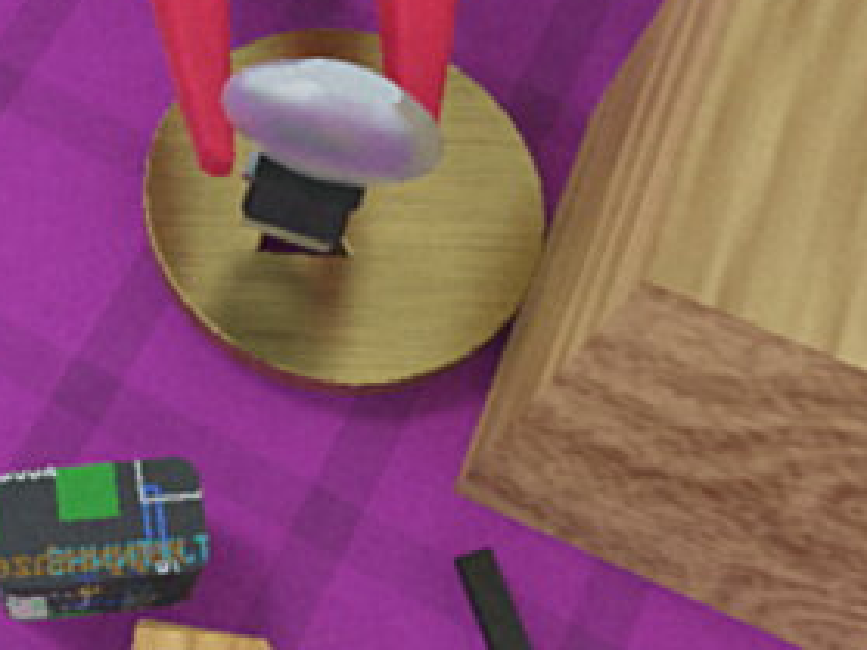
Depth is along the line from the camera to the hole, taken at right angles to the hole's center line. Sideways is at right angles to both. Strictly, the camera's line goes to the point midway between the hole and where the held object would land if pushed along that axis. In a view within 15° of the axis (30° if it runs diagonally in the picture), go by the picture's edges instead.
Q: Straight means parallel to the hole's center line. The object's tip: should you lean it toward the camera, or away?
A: toward
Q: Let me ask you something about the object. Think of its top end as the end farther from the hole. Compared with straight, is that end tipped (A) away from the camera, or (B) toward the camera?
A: B
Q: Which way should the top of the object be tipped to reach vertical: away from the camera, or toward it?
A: away
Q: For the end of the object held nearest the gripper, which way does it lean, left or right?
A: right
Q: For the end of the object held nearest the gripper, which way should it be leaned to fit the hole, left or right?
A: left
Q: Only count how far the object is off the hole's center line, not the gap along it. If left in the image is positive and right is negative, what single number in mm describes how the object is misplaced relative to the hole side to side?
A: +3.3 mm
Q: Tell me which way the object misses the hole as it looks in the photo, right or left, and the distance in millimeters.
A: Left, 3.3 millimeters
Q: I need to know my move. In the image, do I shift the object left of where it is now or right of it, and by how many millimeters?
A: Right of it, 3.3 mm
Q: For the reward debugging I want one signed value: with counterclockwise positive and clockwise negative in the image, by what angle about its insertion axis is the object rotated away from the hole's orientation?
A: -16°
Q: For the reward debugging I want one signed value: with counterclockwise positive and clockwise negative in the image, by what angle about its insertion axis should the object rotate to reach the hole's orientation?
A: 16°
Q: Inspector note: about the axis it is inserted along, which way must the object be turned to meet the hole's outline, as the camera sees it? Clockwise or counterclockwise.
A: counterclockwise
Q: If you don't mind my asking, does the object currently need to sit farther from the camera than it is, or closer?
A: farther
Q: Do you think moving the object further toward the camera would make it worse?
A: Yes
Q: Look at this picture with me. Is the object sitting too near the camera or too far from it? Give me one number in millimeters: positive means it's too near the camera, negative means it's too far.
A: +4.3 mm
